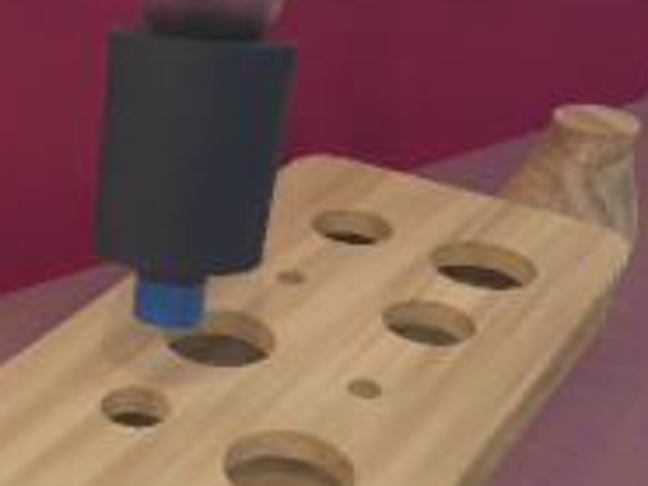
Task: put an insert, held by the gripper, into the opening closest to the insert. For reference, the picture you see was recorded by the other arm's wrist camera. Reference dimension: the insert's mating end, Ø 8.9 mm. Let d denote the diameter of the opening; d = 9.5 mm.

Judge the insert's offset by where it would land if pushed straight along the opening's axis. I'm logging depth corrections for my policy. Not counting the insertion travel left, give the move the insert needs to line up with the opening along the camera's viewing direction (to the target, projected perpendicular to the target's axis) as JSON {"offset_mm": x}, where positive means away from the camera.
{"offset_mm": -2.4}

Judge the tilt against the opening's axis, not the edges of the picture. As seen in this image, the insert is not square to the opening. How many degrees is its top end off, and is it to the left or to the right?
2 degrees, to the right

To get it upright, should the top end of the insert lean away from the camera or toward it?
toward

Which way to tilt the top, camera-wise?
Toward the camera.

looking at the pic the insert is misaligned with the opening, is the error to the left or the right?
to the right

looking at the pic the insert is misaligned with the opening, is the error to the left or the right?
to the right
